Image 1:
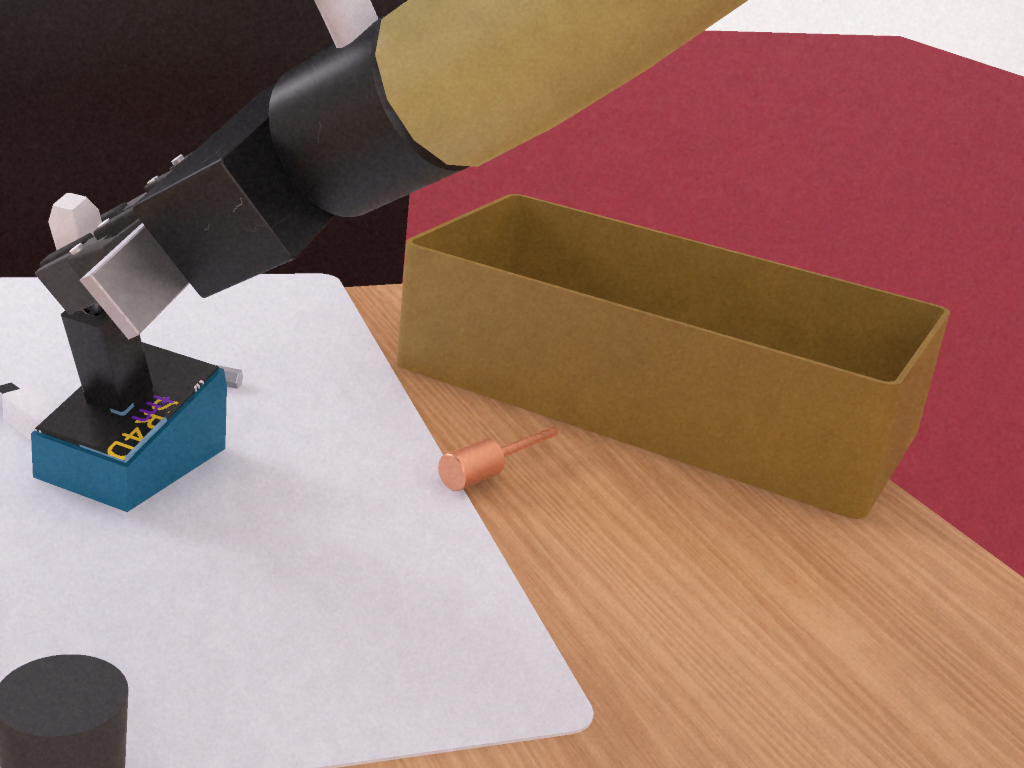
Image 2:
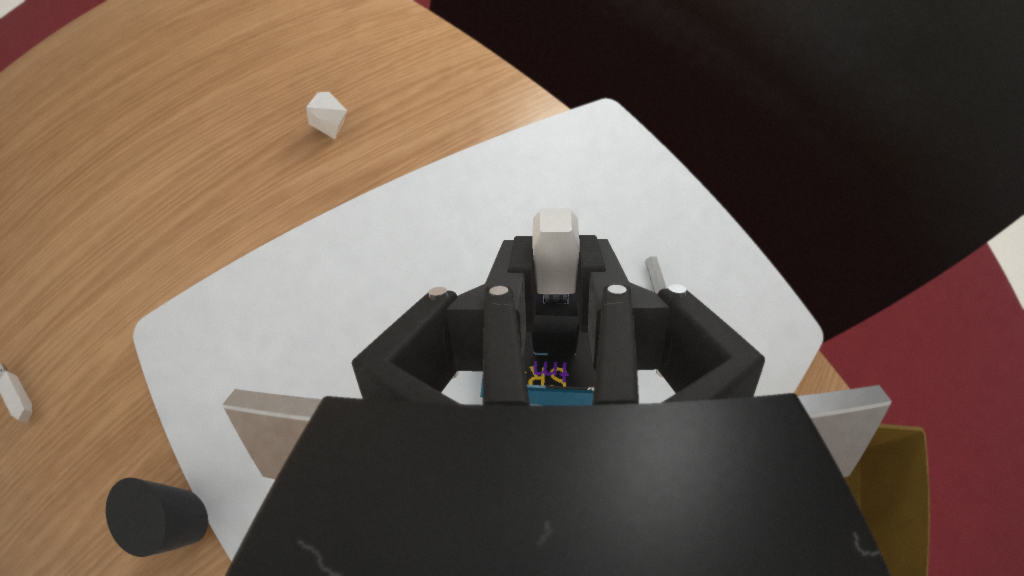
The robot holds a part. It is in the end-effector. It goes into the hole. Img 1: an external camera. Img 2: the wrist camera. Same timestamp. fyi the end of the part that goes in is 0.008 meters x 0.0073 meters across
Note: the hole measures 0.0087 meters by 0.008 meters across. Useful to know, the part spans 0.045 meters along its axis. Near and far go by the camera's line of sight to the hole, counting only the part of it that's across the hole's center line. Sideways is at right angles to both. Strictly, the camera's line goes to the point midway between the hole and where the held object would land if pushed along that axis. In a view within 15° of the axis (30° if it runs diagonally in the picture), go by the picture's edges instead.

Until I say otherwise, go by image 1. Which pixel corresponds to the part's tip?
(98, 305)

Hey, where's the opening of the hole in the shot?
(96, 307)

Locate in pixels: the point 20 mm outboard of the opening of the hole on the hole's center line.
(83, 262)

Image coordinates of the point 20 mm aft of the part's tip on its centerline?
(85, 260)

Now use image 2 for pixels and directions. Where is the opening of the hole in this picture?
(556, 293)

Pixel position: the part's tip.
(555, 294)

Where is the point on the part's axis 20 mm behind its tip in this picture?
(555, 266)

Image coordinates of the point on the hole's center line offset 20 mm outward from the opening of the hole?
(556, 264)

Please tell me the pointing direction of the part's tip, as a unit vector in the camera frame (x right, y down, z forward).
[0.09, 0.48, 0.88]

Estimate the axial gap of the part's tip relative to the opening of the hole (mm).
1.4 mm

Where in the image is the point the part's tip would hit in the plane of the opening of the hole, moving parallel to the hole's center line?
(555, 296)

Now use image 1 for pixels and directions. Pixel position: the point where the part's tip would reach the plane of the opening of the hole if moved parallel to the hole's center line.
(98, 308)

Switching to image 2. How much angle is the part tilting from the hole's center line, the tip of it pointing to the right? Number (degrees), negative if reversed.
0

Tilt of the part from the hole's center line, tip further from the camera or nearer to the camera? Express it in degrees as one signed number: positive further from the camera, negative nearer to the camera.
0

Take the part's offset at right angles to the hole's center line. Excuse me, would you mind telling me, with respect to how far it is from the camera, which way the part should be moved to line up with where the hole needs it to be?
Farther from the camera

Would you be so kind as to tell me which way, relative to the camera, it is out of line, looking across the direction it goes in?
Toward the camera

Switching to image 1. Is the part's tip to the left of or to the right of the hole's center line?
right

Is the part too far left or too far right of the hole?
right
